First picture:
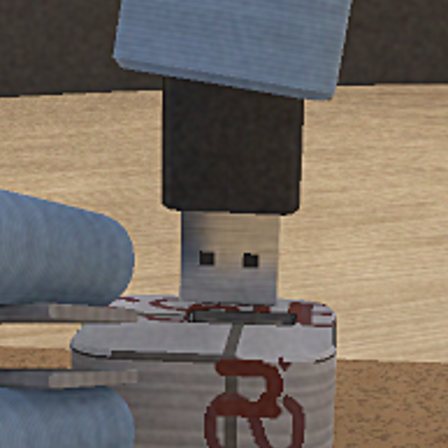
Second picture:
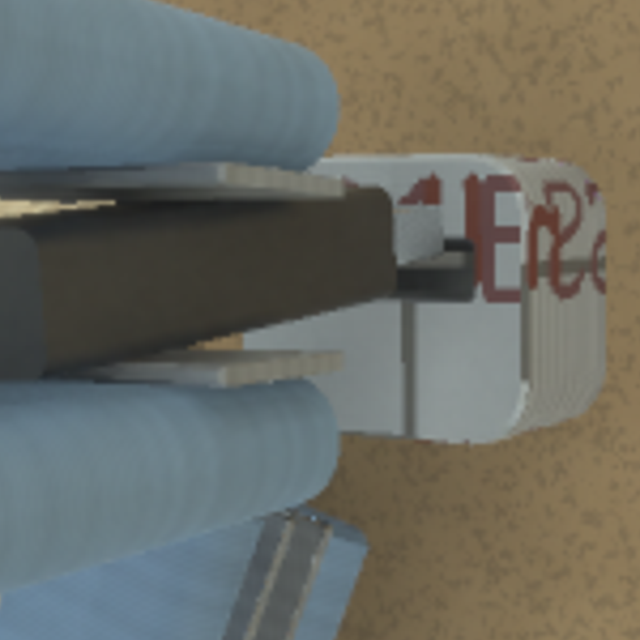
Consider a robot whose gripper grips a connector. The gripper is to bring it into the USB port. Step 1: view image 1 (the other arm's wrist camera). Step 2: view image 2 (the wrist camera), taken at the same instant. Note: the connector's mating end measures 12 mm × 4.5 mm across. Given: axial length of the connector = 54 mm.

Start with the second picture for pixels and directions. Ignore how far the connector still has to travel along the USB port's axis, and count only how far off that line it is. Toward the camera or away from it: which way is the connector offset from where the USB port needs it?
Away
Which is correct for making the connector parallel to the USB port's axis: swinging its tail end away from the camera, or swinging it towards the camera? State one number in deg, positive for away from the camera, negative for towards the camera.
1
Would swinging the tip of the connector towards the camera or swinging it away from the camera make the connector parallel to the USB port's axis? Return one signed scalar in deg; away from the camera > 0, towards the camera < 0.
-1
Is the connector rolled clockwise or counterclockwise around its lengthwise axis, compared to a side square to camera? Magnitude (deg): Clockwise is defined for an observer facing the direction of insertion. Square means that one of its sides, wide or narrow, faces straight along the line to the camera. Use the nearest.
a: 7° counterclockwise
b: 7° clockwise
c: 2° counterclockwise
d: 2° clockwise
b
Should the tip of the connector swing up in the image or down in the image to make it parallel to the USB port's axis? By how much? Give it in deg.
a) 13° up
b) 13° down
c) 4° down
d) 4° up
c
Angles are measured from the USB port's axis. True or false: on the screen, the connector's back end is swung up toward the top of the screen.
False
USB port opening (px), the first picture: (241, 317)
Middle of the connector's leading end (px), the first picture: (229, 298)
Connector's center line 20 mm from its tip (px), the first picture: (233, 138)
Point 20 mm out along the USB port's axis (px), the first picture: (243, 152)
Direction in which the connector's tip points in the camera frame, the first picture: [-0.01, 0.93, 0.36]
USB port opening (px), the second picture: (410, 269)
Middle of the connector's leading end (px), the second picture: (384, 231)
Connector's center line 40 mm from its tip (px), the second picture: (90, 280)
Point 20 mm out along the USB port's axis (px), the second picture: (281, 278)
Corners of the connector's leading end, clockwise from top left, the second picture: (325, 207), (442, 204), (445, 255), (327, 256)
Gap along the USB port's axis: 1 mm
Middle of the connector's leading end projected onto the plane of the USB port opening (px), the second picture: (392, 230)
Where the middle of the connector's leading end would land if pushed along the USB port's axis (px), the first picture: (229, 309)
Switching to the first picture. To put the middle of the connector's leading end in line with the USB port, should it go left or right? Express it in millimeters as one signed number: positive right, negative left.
2
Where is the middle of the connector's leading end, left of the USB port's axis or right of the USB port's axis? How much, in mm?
Left, 2 mm
